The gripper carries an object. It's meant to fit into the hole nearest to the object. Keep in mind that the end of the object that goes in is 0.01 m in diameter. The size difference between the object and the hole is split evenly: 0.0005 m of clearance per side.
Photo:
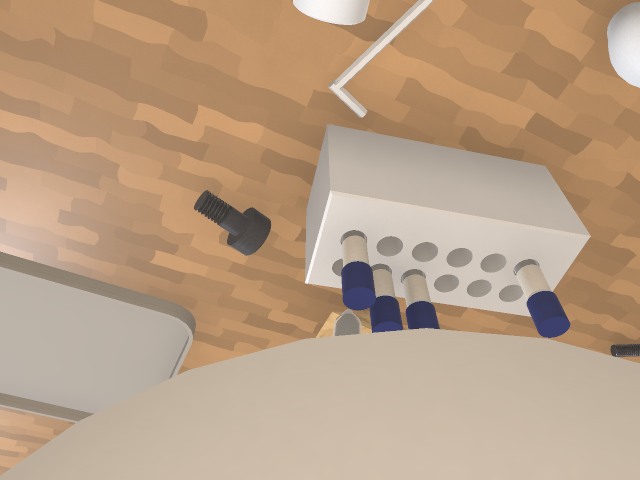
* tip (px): (348, 311)
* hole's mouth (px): (344, 267)
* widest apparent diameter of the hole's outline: 26 px
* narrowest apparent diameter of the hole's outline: 19 px
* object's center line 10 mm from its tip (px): (347, 326)
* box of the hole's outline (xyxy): [332, 258, 357, 277]
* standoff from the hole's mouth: 30.6 mm
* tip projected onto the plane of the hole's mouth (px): (344, 258)
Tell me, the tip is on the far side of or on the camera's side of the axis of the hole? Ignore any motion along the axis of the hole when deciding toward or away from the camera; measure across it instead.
camera's side
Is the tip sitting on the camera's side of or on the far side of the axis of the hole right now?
camera's side
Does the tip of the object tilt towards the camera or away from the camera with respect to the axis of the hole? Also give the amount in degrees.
15° away
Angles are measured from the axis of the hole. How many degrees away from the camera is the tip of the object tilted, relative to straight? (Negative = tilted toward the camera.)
15°
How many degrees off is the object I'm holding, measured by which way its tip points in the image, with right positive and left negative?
4°
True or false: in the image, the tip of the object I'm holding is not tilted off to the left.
True
